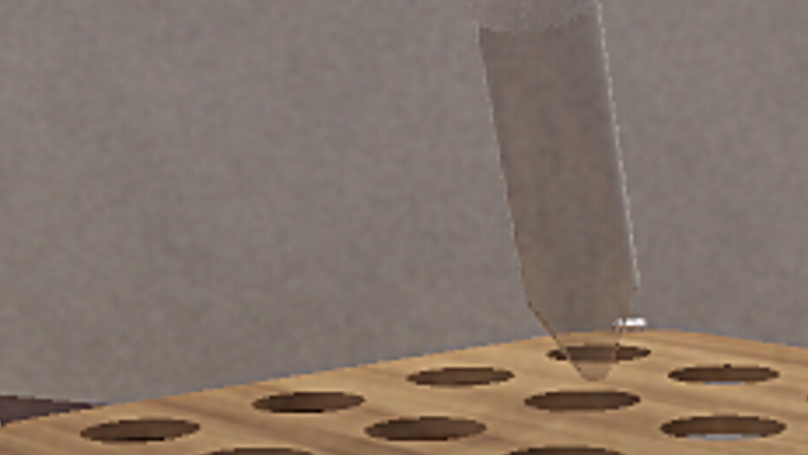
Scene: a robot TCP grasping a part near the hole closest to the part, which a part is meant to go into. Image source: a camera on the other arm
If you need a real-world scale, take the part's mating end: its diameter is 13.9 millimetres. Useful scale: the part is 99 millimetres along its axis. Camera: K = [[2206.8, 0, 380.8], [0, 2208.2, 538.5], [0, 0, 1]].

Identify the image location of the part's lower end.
[595, 373]

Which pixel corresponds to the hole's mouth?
[582, 400]

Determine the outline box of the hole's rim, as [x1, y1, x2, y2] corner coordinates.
[523, 389, 640, 411]

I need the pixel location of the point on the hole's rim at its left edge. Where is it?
[523, 401]

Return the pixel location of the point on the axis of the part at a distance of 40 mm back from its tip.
[547, 79]

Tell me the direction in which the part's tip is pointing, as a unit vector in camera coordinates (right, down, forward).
[0.19, 0.79, 0.58]

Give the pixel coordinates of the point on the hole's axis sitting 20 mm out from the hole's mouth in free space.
[580, 237]

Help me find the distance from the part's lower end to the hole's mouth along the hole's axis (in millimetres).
2.8 mm

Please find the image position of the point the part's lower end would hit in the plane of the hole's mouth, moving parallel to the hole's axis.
[595, 395]

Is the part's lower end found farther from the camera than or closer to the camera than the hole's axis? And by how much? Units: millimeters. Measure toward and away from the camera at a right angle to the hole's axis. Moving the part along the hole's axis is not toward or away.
Can't tell exactly from this view: probably between 1.0 mm farther and 12.0 mm farther. I'd look again from closer, or from another side.

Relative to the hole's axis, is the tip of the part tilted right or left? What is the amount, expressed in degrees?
Right, 7 degrees

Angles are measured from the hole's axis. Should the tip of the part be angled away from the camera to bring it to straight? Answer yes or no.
no

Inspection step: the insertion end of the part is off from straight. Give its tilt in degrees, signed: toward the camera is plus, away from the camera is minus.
-23°

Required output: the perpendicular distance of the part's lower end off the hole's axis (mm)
3.6 mm
